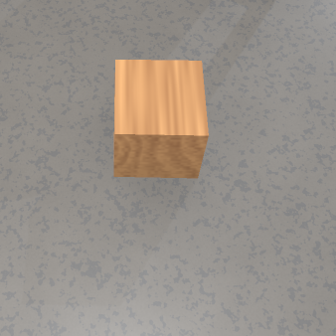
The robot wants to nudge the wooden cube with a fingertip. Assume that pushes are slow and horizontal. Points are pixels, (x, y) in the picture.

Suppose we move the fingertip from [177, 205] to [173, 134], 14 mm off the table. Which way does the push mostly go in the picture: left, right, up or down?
up

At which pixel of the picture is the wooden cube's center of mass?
[157, 119]

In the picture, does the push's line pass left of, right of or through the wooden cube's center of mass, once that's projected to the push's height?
Right of it

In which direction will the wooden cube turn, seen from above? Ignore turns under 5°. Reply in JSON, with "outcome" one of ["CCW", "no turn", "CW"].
{"outcome": "CCW"}
